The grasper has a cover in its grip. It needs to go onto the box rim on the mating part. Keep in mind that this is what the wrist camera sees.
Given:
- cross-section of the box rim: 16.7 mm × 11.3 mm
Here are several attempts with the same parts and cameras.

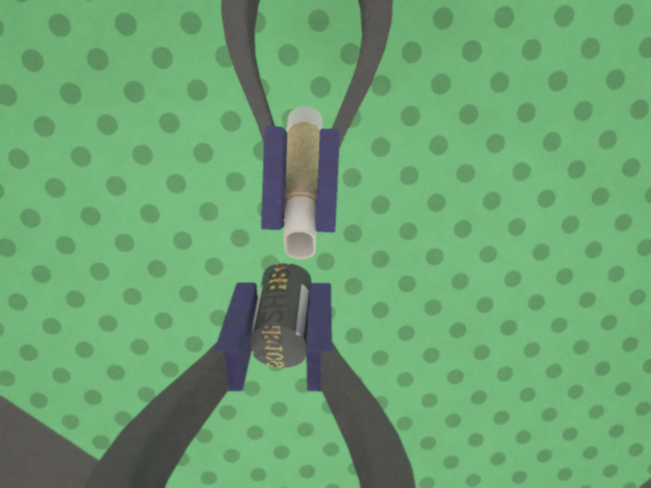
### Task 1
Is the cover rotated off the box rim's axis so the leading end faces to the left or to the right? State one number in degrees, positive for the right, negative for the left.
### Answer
3.5

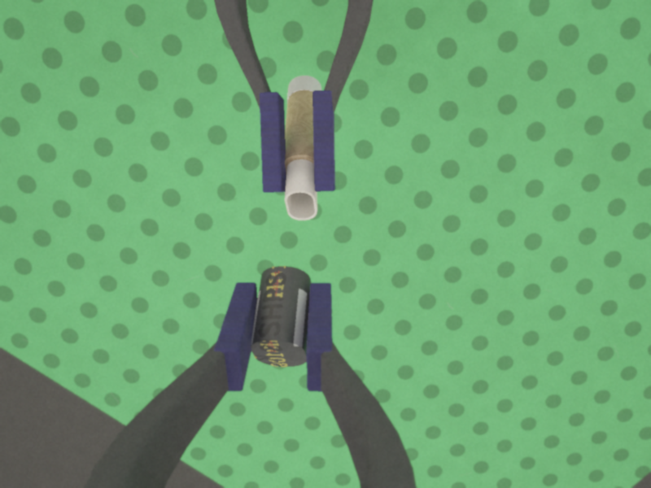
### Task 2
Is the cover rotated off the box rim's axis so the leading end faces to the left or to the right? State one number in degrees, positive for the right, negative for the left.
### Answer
2.9

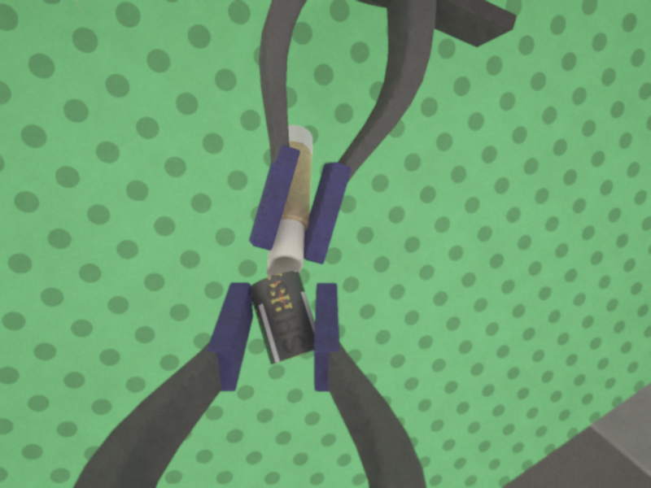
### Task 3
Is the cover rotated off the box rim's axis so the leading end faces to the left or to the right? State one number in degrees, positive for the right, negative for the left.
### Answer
-21.2
